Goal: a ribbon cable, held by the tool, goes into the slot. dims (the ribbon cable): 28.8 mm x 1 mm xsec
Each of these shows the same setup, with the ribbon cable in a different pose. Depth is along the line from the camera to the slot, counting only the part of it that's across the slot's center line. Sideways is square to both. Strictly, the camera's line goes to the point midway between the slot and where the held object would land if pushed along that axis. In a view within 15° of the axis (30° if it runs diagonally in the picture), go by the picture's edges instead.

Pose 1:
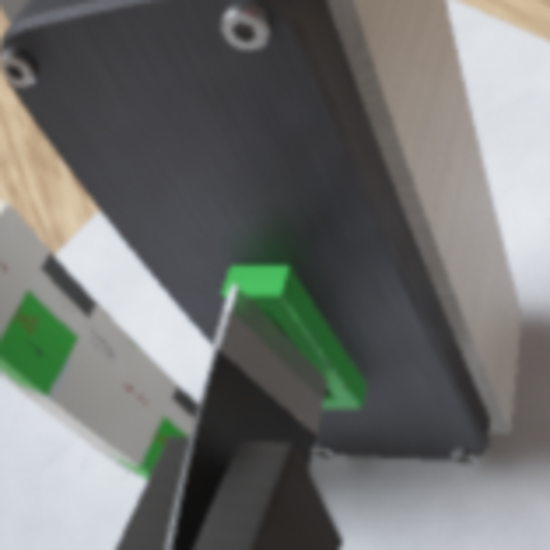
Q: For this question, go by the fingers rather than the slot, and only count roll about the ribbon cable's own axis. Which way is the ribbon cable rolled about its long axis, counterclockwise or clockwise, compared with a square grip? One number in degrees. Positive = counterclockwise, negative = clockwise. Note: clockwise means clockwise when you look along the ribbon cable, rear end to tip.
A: +7
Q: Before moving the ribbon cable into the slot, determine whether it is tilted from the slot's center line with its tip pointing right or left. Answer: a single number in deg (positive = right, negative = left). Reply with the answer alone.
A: 0

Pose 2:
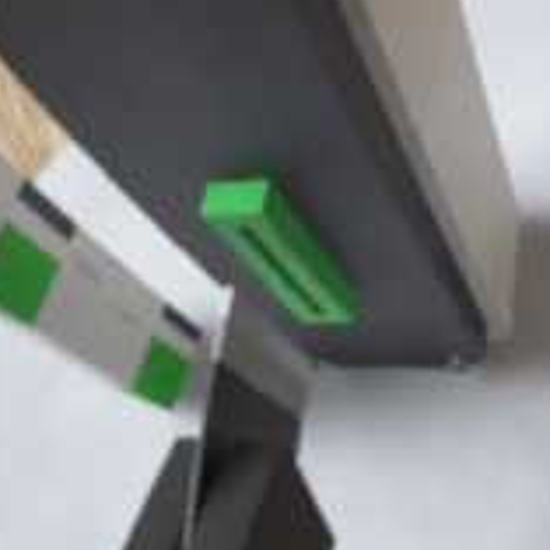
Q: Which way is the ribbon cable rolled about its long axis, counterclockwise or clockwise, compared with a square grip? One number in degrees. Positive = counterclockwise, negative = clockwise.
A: 0
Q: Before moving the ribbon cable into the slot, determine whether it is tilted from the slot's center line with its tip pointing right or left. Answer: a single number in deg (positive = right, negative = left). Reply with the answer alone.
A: 0

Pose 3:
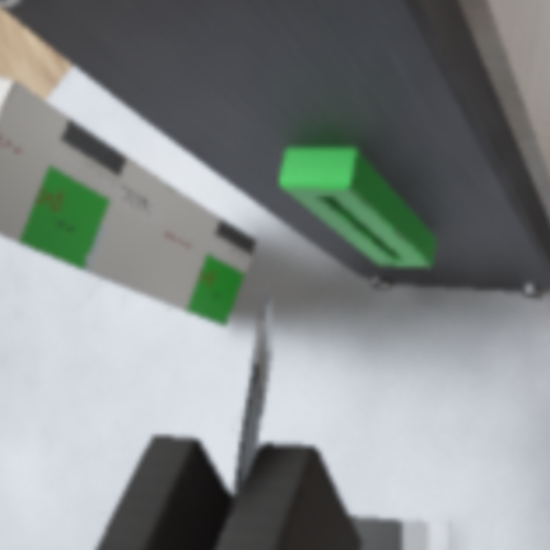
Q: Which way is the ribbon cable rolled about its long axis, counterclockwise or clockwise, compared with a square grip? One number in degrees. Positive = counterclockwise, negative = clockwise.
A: -26
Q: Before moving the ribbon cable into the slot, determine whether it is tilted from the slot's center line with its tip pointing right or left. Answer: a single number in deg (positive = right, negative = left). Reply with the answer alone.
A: +2

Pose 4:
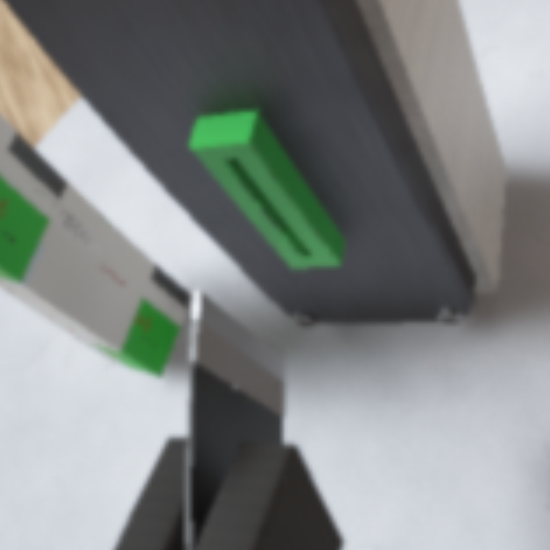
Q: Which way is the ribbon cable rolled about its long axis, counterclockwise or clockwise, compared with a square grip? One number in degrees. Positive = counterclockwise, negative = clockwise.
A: 0
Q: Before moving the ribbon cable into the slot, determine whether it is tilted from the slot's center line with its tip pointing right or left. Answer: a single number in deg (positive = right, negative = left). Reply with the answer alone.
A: -7

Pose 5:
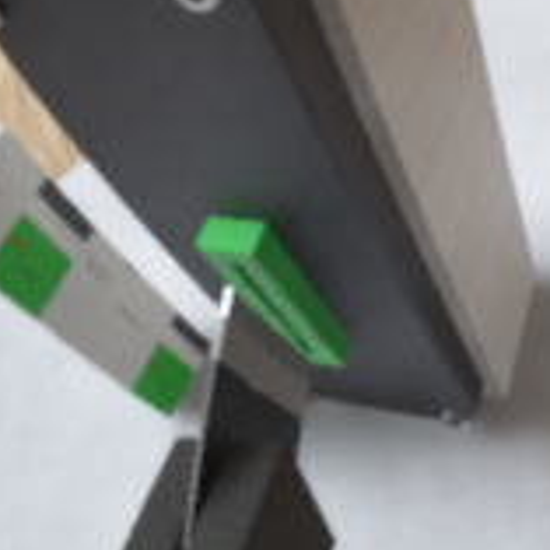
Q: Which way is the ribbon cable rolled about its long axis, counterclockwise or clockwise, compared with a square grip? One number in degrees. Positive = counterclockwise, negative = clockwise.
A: 0
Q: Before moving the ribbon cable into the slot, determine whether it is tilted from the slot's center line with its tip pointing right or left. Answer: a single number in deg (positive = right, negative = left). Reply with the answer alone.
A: -9

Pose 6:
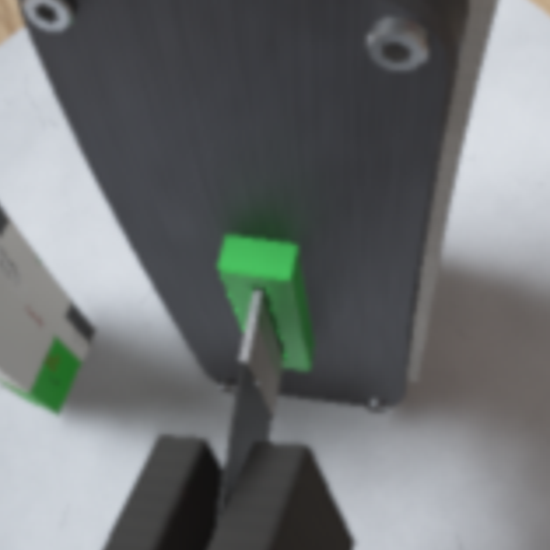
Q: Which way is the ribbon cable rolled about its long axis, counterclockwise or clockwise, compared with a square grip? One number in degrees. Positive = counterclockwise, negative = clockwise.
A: -19
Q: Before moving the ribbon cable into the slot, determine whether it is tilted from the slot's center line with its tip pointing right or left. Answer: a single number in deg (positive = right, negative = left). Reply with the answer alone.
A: 0
